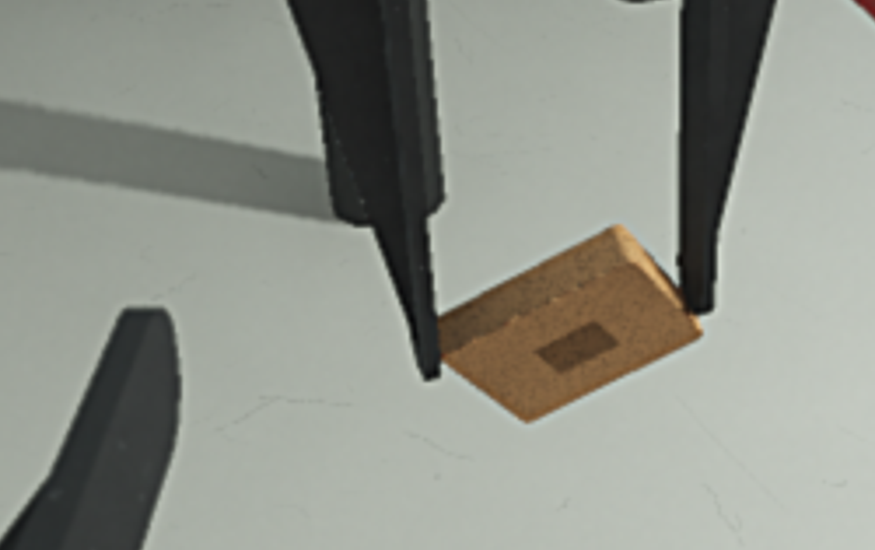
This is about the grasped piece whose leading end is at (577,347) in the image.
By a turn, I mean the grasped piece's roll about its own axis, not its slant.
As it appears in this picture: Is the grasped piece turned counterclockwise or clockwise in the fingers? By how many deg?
Counterclockwise, 29.0°
